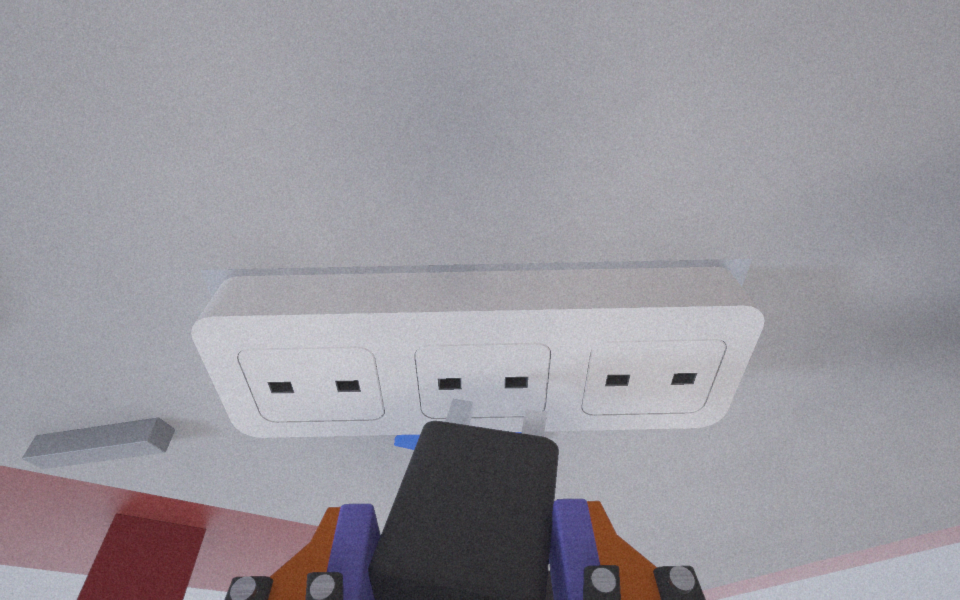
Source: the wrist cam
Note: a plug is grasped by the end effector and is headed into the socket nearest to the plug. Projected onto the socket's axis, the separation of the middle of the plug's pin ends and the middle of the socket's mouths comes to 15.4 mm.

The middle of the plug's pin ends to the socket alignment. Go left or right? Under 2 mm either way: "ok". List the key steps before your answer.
Leading end at (499,408), socket at (483,383)
Gap along the axis ≈ 15.4 mm
Pushed straight in, it lands at (496,372)
Its miss has a component of 14.3 px right
Scale that way ≈ 3.05 px/mm
Offset = 14.3 / 3.05 = 4.7 mm
So: left
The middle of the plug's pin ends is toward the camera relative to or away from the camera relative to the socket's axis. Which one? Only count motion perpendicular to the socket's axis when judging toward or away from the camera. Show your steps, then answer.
Leading end at (499,408), socket at (483,383)
Gap along the axis ≈ 15.4 mm
Pushed straight in, it lands at (496,372)
Its miss has a component of 10.1 px toward the camera
Scale that way ≈ 2.17 px/mm
Offset = 10.1 / 2.17 = 4.7 mm
So: toward
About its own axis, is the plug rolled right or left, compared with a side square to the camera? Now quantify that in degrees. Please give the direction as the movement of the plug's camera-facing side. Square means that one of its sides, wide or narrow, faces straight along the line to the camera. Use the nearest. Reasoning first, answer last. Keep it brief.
Across its leading end, its midline runs from (453,402) to (546,415)
Square to the camera, that would run from (453,397) to (545,420)
So it's rolled about 8° left
So: 8 degrees left
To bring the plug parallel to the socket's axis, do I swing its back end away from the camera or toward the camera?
away
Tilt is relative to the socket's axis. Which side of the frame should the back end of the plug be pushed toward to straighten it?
Right
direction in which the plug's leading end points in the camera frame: [0.20, -0.55, 0.81]
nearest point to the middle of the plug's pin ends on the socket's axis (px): (484,419)
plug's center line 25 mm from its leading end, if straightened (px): (504,482)
